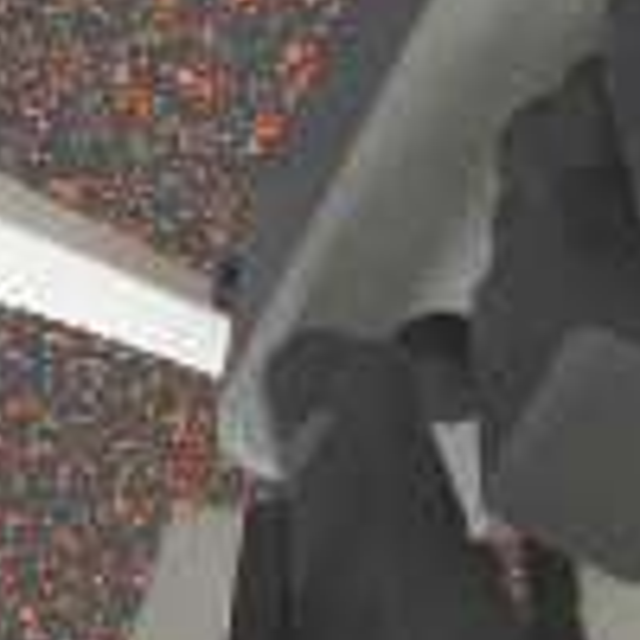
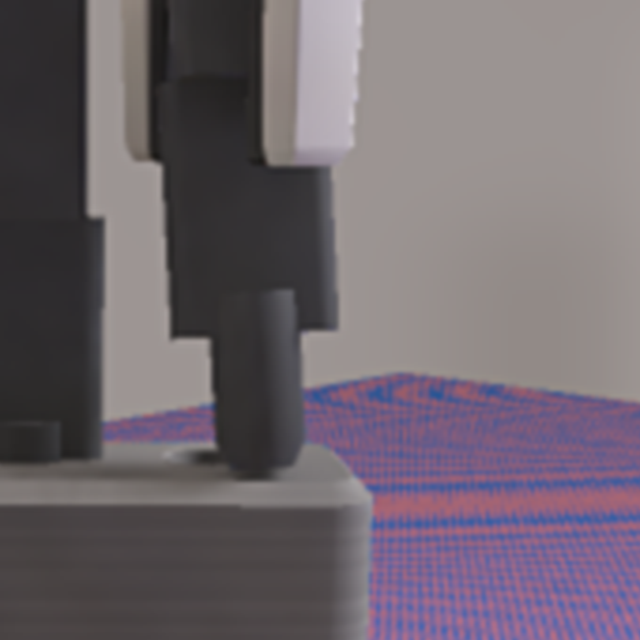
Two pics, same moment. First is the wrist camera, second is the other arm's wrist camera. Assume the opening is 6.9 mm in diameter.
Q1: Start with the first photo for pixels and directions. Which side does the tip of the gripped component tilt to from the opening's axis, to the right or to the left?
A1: Left
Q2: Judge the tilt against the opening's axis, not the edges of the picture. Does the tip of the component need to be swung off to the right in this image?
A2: Yes.
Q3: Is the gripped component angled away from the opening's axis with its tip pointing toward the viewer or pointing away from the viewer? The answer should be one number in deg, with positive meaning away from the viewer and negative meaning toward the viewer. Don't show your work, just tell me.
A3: -1
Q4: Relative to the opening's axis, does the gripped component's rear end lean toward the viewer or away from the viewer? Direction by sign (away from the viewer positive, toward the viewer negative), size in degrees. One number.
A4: 1
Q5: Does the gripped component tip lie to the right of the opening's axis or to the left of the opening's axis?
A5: Left
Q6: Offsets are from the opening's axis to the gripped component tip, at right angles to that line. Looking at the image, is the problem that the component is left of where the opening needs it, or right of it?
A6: It's left of it.
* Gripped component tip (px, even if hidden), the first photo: (313, 368)
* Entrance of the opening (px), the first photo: (443, 367)
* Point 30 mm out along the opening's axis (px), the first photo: (451, 620)
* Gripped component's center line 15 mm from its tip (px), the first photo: (348, 484)
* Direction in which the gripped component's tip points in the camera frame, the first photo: [-0.17, -0.20, 0.96]
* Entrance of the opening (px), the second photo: (209, 456)
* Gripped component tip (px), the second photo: (261, 467)
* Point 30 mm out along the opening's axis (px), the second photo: (216, 60)
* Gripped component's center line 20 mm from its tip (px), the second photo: (247, 194)
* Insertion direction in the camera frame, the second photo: [0.00, 0.99, 0.17]
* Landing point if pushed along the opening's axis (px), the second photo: (261, 474)
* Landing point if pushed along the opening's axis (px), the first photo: (314, 365)
